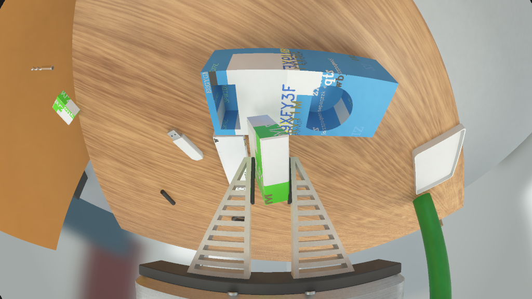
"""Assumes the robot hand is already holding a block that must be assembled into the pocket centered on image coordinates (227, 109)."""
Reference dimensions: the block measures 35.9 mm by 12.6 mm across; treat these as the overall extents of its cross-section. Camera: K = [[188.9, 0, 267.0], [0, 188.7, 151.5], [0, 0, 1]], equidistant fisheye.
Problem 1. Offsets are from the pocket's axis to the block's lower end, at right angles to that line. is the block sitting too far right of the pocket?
yes

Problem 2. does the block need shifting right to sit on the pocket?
no

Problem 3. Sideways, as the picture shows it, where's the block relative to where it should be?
Too far right

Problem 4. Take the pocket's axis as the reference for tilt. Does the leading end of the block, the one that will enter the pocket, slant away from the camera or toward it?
away

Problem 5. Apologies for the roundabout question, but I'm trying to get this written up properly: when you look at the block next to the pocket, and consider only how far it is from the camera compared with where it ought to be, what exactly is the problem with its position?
It's too far from the camera

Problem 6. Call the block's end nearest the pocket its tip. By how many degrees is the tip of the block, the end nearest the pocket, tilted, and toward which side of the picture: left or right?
9.1° to the left

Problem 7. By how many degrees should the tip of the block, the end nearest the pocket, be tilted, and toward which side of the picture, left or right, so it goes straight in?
9.1° to the right
